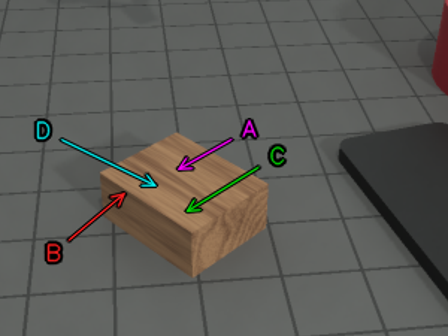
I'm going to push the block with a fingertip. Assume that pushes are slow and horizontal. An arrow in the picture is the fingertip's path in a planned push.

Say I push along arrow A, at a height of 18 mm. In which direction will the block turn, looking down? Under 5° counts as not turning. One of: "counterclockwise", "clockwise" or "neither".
counterclockwise
